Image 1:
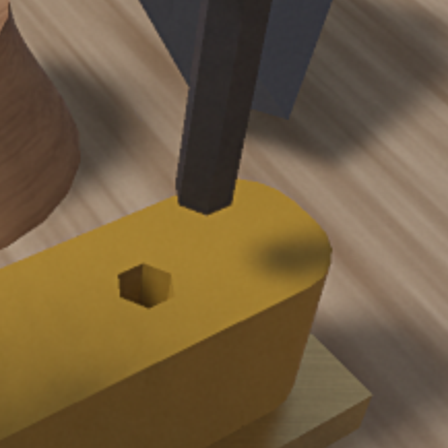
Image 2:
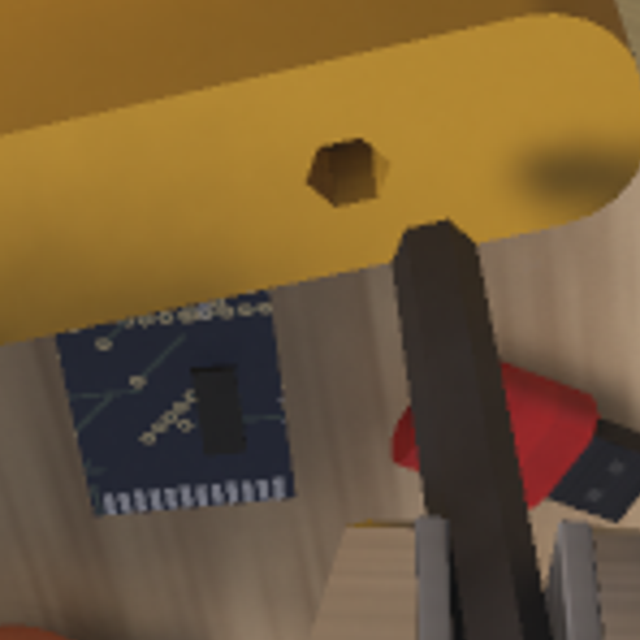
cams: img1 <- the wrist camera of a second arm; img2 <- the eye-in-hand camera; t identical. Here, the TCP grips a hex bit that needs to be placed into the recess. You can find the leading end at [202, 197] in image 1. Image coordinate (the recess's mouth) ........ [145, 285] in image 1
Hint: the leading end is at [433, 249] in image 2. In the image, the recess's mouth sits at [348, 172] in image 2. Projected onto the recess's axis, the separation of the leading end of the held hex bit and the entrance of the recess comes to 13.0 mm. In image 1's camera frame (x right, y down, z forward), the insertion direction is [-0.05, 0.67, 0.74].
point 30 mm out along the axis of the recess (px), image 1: [168, 97]
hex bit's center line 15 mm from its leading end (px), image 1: [219, 97]
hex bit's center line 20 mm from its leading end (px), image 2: [458, 401]
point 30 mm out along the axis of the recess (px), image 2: [370, 386]
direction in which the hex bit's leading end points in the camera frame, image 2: [-0.03, -0.63, 0.77]
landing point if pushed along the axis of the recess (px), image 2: [420, 164]
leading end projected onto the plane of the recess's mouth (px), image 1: [190, 270]
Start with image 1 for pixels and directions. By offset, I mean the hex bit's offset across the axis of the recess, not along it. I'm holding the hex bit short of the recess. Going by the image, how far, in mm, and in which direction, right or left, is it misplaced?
6 mm, right
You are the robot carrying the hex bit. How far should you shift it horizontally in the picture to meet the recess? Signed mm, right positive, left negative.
-6 mm
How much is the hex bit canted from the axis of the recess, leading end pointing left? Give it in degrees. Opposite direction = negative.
0
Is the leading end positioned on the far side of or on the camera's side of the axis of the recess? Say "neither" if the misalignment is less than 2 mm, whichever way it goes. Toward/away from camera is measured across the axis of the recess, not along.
far side
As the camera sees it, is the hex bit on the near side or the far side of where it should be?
the far side
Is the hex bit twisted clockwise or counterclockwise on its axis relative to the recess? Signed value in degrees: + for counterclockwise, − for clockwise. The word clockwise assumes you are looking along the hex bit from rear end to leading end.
0
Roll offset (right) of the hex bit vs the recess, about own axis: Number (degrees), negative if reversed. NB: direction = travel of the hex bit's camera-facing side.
0
